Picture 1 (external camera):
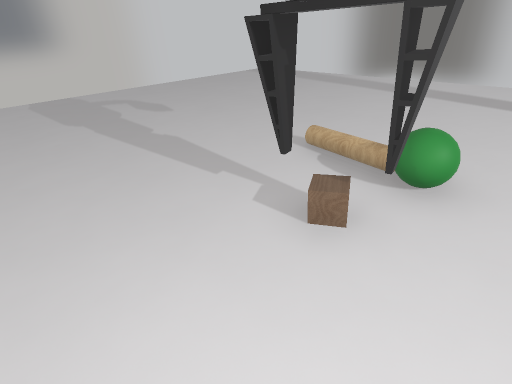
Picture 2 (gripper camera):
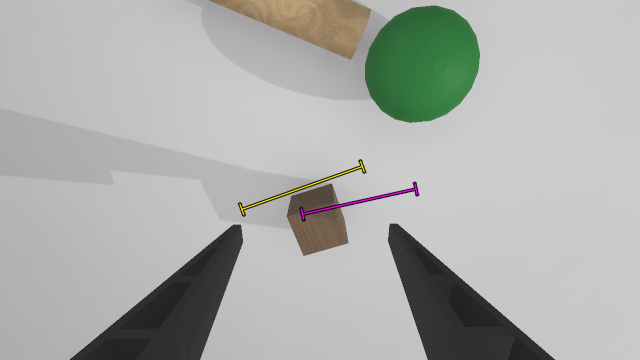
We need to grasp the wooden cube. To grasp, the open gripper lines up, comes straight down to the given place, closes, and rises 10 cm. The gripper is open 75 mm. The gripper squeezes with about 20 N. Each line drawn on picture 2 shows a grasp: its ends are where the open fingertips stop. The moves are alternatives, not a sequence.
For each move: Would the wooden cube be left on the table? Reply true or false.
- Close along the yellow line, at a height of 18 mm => true
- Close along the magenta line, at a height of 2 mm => true
